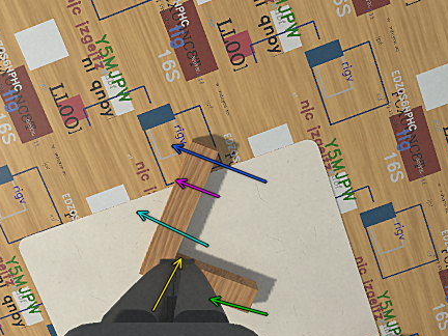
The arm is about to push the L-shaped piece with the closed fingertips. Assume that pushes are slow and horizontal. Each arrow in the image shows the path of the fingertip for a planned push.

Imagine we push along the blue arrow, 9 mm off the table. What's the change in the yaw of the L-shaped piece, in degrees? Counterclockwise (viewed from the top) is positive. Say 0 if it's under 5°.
24
